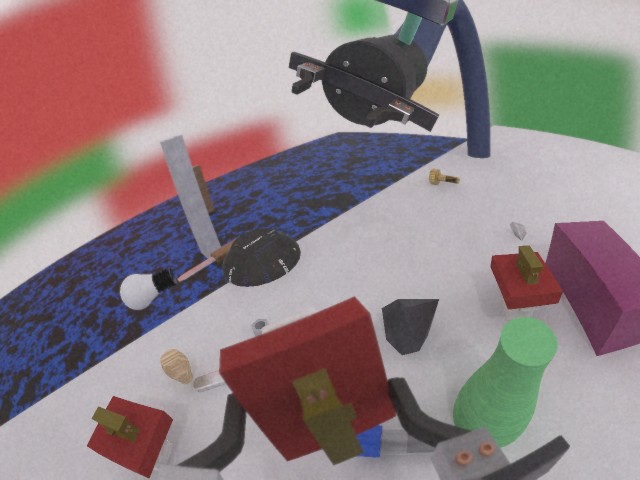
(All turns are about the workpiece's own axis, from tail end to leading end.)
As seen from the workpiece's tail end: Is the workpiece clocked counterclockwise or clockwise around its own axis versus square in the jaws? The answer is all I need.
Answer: Counterclockwise
